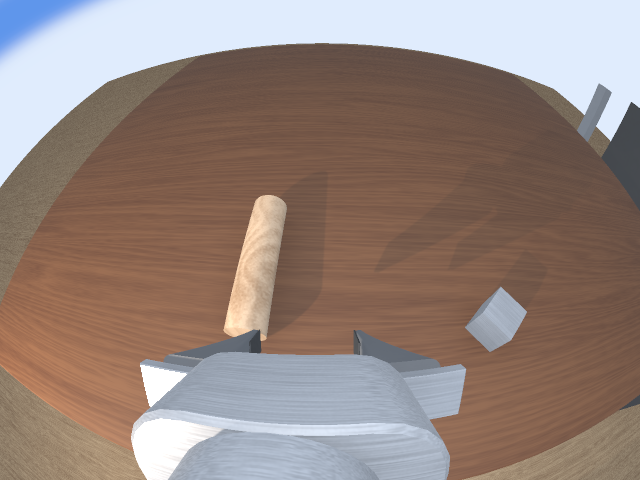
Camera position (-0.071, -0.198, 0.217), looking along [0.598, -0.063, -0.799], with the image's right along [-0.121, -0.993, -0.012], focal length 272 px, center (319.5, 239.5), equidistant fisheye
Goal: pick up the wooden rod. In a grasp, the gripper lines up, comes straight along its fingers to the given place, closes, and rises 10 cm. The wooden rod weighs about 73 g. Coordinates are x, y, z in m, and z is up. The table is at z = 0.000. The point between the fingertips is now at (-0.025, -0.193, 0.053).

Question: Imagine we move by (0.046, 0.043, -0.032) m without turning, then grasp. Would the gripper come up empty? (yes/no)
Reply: no

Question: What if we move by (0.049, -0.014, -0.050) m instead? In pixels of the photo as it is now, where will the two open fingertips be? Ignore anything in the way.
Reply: (287, 300) and (353, 300)

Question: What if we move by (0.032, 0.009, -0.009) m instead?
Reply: (250, 301) and (331, 302)

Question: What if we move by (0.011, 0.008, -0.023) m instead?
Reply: (255, 336) and (335, 337)

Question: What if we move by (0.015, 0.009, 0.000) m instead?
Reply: (246, 319) and (335, 320)

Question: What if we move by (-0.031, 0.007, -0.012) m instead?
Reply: (255, 391) and (347, 393)
